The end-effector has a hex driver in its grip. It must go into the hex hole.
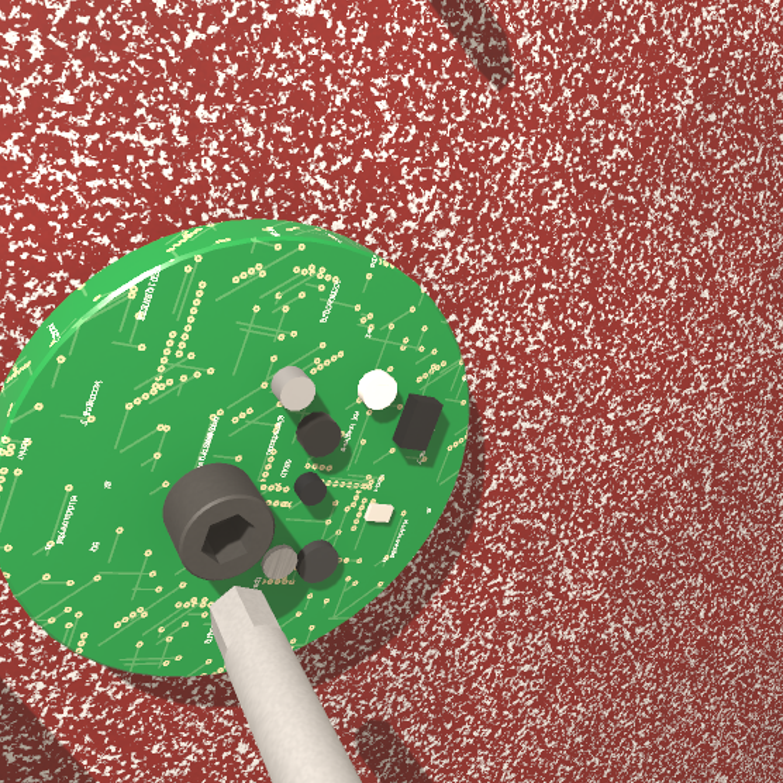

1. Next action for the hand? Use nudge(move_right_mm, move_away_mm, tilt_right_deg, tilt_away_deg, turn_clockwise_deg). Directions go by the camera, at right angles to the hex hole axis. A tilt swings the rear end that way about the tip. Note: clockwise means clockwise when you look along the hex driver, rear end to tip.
nudge(3.6, 2.7, 1, 3, 23)
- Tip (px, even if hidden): (235, 608)
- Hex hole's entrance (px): (229, 539)
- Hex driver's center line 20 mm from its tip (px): (280, 704)
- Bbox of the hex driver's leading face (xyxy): [212, 587, 258, 629]
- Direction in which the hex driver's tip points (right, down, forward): [-0.48, -0.28, 0.83]
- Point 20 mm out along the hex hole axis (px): (271, 616)
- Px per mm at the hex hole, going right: 6.8
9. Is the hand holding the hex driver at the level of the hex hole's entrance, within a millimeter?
No
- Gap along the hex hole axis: 18 mm
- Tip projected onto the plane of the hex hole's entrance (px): (201, 539)
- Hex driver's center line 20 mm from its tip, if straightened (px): (286, 708)
